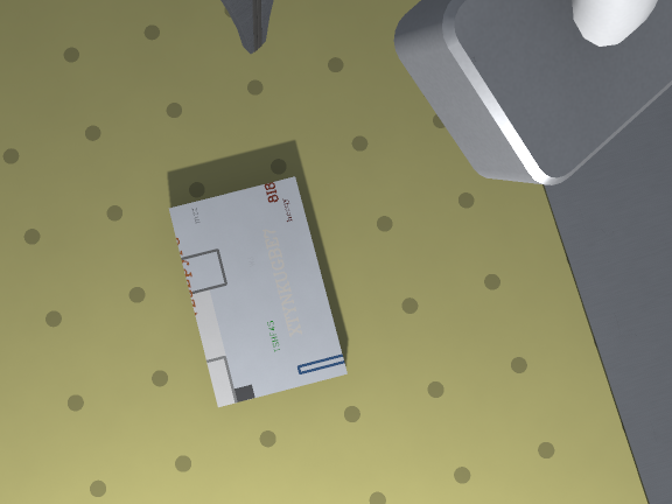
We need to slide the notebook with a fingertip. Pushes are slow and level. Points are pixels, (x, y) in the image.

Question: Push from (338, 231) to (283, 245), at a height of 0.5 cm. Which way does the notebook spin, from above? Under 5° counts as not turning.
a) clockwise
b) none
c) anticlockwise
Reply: c
